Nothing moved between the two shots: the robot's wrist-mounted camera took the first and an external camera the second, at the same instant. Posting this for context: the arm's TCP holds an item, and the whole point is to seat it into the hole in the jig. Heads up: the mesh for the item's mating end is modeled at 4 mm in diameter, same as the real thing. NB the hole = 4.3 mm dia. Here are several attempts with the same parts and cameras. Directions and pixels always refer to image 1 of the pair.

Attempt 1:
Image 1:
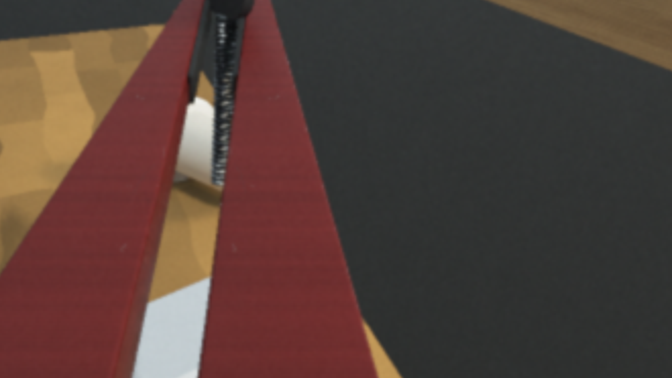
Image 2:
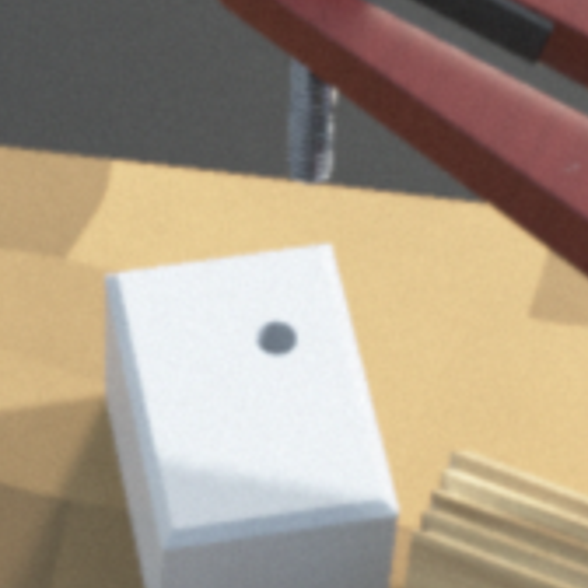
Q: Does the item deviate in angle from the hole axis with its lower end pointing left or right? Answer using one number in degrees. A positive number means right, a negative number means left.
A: -2
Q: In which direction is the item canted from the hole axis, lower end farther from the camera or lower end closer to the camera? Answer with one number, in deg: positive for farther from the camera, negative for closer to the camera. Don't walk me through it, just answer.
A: -2
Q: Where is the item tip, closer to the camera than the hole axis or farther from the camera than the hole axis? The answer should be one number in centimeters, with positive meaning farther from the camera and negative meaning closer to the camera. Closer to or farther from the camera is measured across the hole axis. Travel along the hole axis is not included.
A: -0.21
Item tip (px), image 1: (221, 181)
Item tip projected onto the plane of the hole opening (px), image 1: (222, 334)
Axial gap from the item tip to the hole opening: 2.85 cm

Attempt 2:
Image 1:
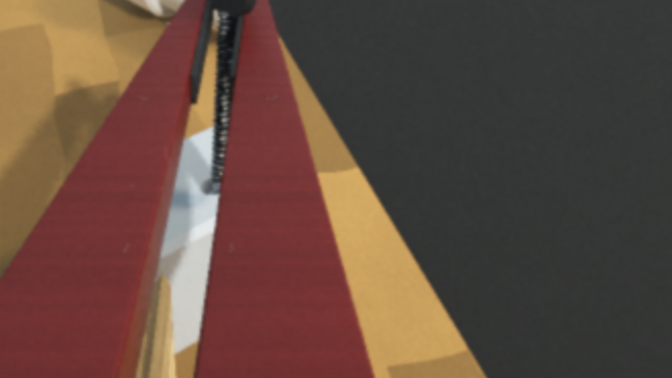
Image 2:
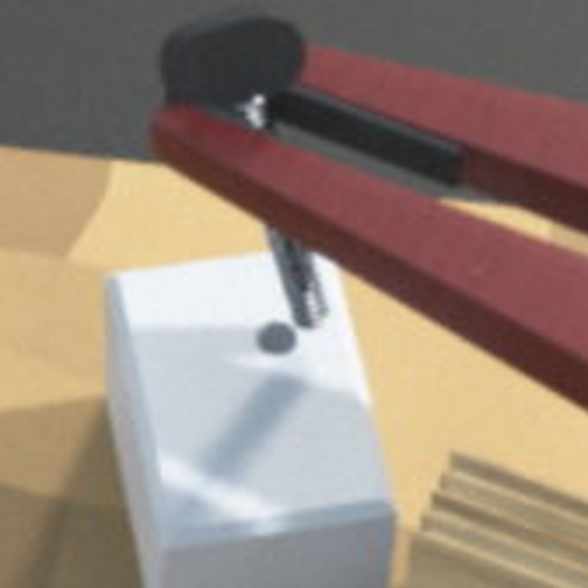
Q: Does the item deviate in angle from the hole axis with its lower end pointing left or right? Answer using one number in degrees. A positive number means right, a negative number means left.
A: -4
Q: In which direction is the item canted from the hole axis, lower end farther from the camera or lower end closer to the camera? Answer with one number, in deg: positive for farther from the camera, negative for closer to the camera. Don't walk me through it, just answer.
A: -18
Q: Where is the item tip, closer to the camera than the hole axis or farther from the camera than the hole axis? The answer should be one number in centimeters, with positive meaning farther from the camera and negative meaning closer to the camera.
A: -0.30
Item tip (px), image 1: (221, 183)
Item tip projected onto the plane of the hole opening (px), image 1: (221, 198)
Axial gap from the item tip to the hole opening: 0.30 cm

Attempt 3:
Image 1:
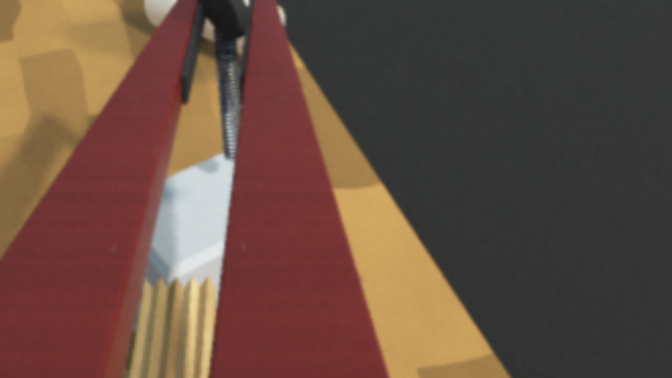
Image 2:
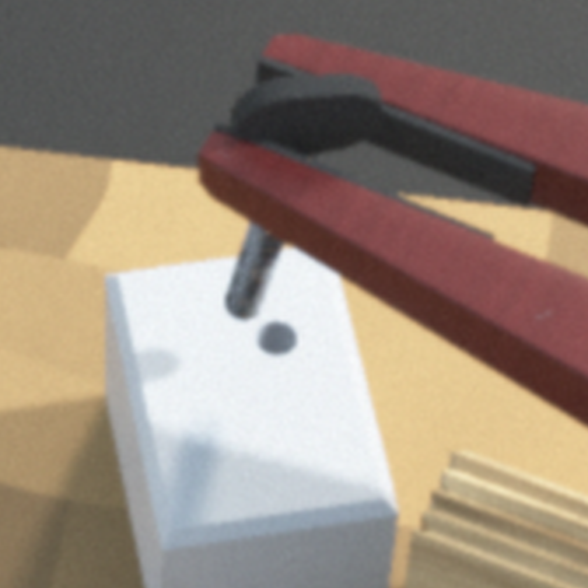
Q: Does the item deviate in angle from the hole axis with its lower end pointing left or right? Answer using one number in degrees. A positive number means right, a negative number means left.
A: 2
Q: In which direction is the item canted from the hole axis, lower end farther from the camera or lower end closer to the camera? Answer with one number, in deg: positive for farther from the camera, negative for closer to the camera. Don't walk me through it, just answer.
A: 10
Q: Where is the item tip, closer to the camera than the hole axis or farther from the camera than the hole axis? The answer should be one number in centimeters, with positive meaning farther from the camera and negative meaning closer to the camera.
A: 0.29
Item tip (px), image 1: (234, 154)
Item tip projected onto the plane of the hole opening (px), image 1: (234, 188)
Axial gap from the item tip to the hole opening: 0.75 cm
